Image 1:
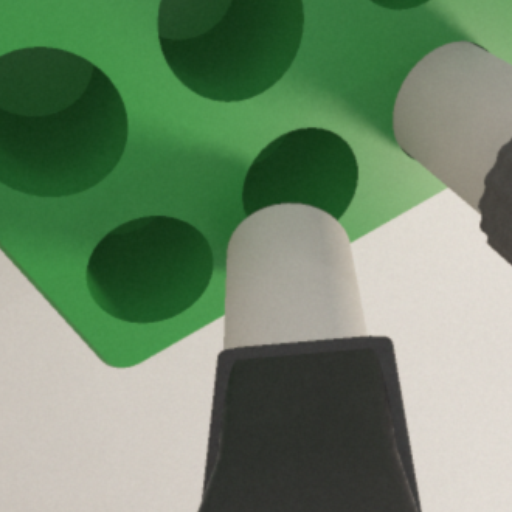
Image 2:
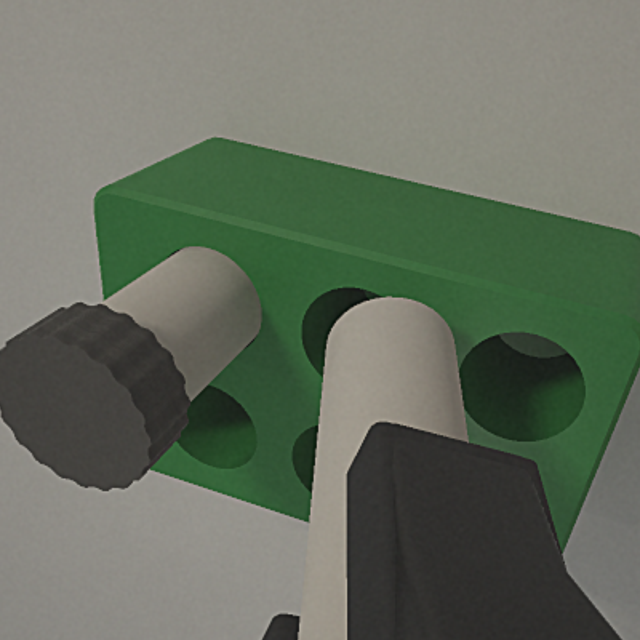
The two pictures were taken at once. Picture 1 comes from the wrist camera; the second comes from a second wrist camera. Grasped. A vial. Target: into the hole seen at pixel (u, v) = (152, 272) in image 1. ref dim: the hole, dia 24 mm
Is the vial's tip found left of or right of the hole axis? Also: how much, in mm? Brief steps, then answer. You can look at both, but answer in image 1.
Tip at [289, 253], hole at [152, 272]
Gap along the axis ≈ 8.3 mm
Pushed straight in, it lands at [273, 232]
Its miss has a component of 126.0 px right
Scale that way ≈ 5.19 px/mm
Offset = 126.0 / 5.19 = 24.3 mm
Answer: Right, 24.3 mm
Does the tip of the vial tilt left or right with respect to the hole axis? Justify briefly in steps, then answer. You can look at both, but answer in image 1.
Tip at [289, 253]
20 mm back along its center line: [294, 324]
If it were straight, that would be at [332, 315]
The difference has a component of 37.8 px left
At about 5.97 px/mm, that's 37.8 / 5.97 = 6.3 mm
Its back end leans asin(6.3 / 20) = 18° that way, so its tip points right
Answer: Right
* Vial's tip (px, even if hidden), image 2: [390, 349]
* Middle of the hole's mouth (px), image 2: [519, 389]
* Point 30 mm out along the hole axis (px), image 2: [491, 485]
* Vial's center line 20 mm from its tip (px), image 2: [391, 422]
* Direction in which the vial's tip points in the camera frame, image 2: [0.01, -0.65, 0.76]
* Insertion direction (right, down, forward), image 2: [0.32, -0.53, 0.79]
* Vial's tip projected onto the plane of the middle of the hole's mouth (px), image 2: [403, 329]
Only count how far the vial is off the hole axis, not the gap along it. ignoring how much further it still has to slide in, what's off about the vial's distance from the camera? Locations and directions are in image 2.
it's too close
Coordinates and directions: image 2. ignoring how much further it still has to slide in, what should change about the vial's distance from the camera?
make it farther
